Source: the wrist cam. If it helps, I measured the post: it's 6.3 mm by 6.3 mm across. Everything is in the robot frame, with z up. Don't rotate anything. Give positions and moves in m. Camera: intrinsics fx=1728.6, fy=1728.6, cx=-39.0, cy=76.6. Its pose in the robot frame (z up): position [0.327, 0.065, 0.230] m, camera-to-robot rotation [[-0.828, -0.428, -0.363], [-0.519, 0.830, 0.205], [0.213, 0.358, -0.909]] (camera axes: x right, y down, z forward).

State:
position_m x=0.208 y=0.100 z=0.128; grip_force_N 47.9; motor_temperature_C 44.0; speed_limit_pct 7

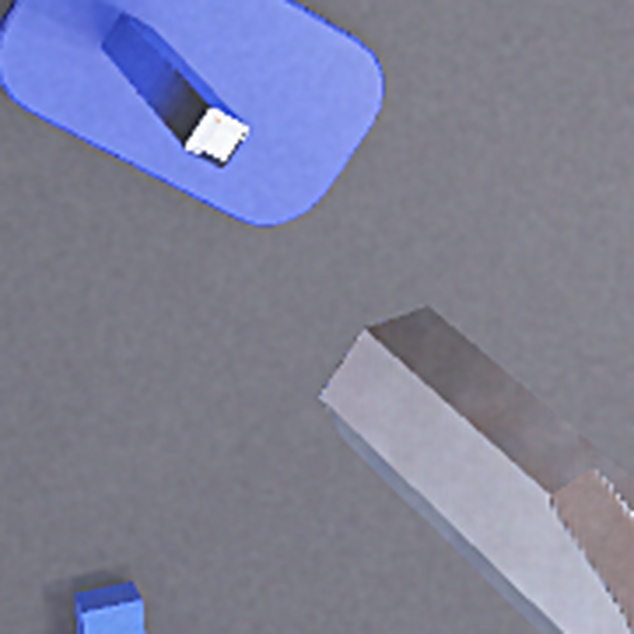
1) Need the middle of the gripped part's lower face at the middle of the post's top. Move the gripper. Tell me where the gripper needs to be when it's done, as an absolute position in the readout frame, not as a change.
x=0.206 y=0.098 z=0.075

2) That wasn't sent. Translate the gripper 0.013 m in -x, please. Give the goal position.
x=0.195 y=0.100 z=0.128
